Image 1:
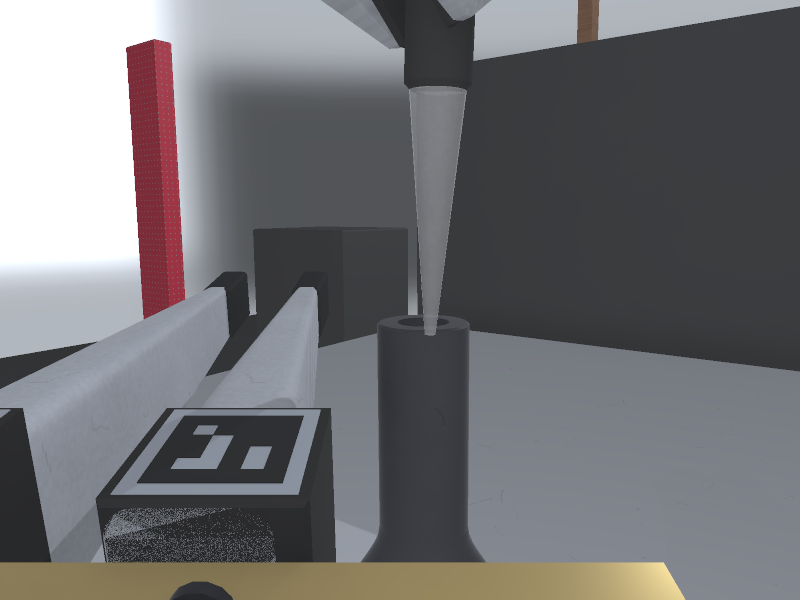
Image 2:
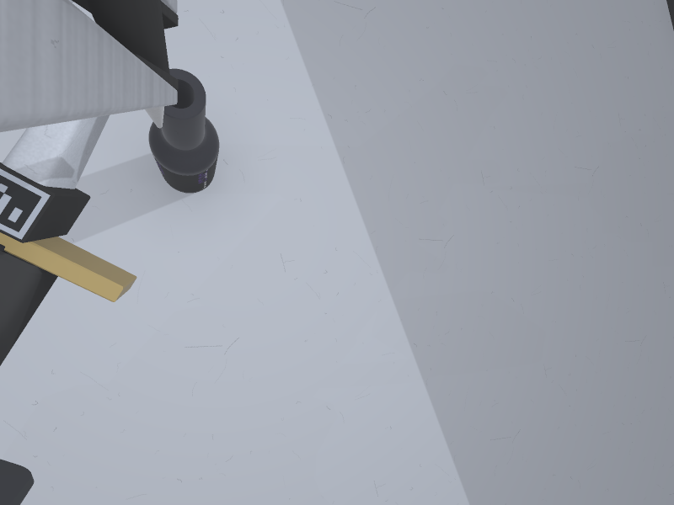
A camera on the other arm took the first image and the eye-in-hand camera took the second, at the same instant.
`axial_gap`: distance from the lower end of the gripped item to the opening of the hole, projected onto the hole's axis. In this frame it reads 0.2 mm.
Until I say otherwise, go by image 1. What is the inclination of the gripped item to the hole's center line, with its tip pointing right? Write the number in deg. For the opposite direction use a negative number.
-2
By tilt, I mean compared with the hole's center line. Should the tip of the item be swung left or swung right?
It should be swung right.
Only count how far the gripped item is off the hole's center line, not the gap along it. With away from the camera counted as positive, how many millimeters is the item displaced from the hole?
-12.2 mm
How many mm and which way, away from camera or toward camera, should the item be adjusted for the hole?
12.2 mm away from the camera.
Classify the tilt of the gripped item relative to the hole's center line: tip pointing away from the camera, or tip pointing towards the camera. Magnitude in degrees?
away, 1°
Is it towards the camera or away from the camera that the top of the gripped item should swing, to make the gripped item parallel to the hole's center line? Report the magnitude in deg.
away, 1°
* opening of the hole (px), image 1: [423, 321]
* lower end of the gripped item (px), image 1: [429, 334]
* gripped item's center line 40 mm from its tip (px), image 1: [438, 67]
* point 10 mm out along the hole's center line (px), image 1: [423, 265]
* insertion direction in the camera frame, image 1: [0.01, 0.99, 0.14]
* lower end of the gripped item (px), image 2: [159, 125]
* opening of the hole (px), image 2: [179, 93]
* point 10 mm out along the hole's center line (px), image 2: [177, 80]
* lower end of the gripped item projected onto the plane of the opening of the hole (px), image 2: [159, 125]
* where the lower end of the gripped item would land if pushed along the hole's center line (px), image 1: [429, 335]
